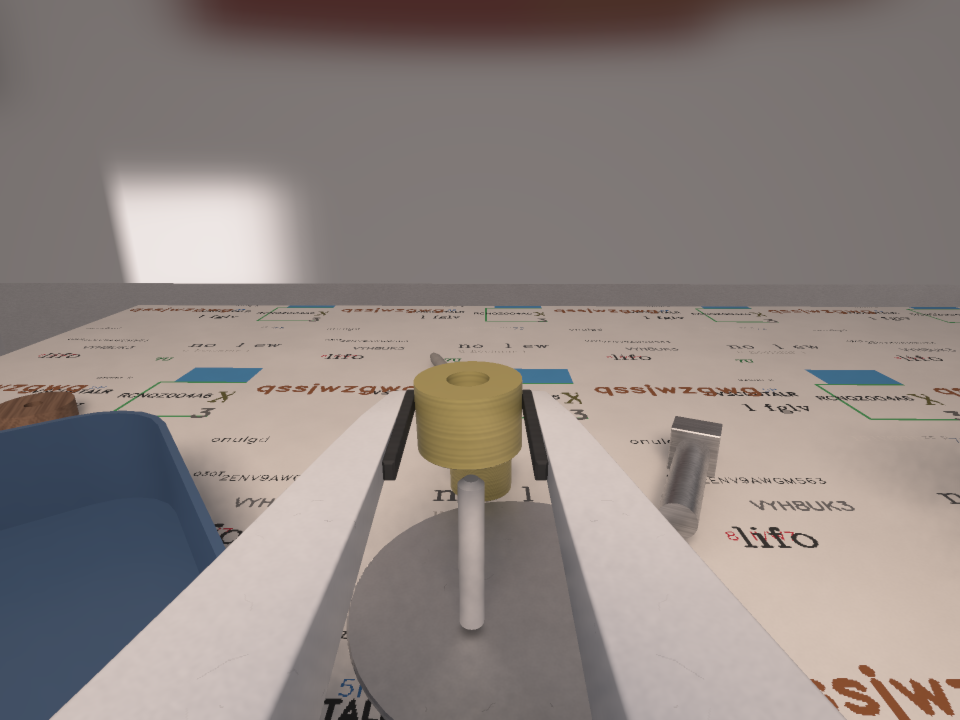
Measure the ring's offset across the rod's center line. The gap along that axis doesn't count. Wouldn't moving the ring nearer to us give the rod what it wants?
No

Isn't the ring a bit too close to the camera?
Yes
